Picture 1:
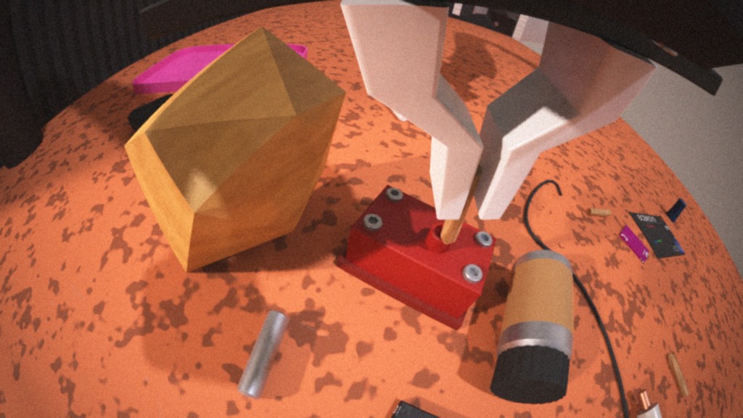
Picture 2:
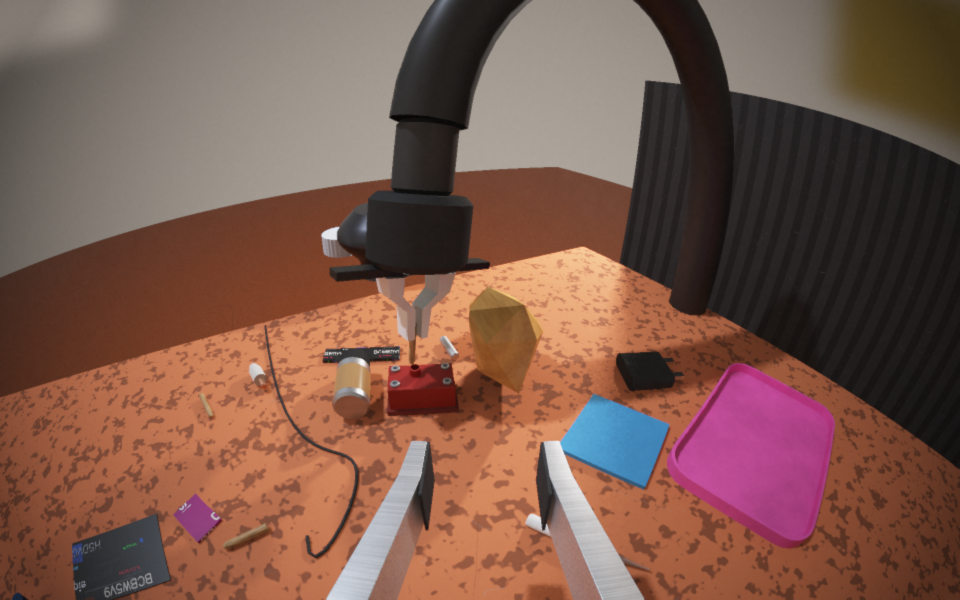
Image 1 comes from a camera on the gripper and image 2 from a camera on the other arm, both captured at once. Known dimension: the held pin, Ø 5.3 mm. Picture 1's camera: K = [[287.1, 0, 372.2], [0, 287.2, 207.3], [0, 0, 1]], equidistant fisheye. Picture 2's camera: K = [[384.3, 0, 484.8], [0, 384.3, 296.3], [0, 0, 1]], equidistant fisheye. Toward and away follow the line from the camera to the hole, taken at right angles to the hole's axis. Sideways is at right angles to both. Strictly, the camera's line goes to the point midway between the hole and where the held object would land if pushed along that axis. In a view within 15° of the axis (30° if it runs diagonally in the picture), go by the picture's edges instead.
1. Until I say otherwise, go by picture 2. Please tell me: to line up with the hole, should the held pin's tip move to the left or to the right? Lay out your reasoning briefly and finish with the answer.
Tip at [411, 363], hole at [414, 367]
Gap along the axis ≈ 0.4 mm
Pushed straight in, it lands at [411, 364]
Its miss has a component of 2.9 px to the left
Scale that way ≈ 1.31 px/mm
Offset = 2.9 / 1.31 = 2.2 mm
So: right
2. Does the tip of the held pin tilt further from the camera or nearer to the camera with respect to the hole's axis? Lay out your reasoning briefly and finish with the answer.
Tip at [411, 363]
10 mm back along its center line: [412, 352]
If it were straight, that would be at [410, 353]
The difference has a component of 1.4 px further from the camera
At about 0.8 px/mm, that's 1.4 / 0.8 = 1.7 mm
Its top leans asin(1.7 / 10) = 10° that way, so its tip points nearer to the camera
So: nearer
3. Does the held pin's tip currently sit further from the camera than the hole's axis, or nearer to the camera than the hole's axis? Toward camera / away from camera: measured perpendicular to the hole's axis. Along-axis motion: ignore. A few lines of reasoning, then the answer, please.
Picture 2: tip at [411, 363], hole at [414, 367]
Picture 1: tip at [446, 241], hole at [443, 231]
Let g be the gap along the axis, d the offset away from picture 2's camera, and s the offset to the right in picture 2
s ≈ -2.2 mm
In picture 2 it looks 2.7 mm out along the axis: 0.78 g + 0.63 d = 2.7
In picture 1 it looks -2.3 mm out along the axis: 0.72 g - 0.69 d - 0.04 s = -2.3
Solving: g = 0.4 mm, d = 3.8 mm
So: further
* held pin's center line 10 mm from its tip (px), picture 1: [453, 223]
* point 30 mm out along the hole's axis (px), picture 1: [478, 160]
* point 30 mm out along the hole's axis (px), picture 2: [412, 334]
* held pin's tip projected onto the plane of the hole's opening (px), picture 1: [446, 242]
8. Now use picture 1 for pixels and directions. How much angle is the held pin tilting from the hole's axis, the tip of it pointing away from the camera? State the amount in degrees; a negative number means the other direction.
11
